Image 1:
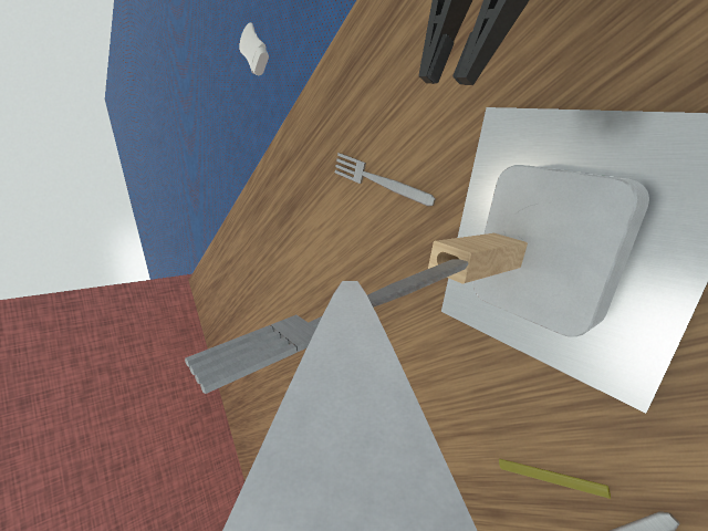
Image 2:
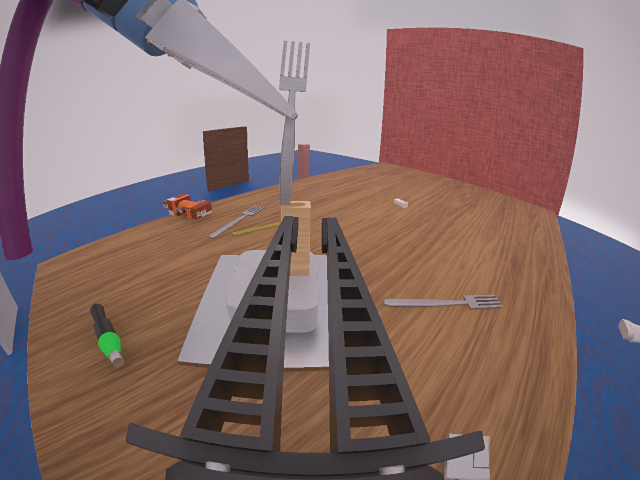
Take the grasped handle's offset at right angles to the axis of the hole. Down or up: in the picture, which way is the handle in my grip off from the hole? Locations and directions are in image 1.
down

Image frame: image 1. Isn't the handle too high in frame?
No

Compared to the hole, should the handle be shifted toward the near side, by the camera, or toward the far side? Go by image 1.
Toward the far side, 7.9 mm.

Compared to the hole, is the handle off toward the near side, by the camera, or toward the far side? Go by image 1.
Toward the near side, 7.9 mm.

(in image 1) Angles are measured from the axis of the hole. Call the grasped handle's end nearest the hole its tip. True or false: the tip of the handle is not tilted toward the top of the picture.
False

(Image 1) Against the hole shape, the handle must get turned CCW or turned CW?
CW

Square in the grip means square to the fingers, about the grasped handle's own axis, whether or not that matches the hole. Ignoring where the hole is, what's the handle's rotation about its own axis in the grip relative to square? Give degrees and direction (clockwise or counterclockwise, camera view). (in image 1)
8° counterclockwise

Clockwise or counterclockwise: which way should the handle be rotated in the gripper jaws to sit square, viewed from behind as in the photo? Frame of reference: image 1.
Clockwise

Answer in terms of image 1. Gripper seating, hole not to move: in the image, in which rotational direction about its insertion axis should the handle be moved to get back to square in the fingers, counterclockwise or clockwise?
Clockwise

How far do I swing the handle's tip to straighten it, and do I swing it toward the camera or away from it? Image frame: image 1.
8°, away from the camera
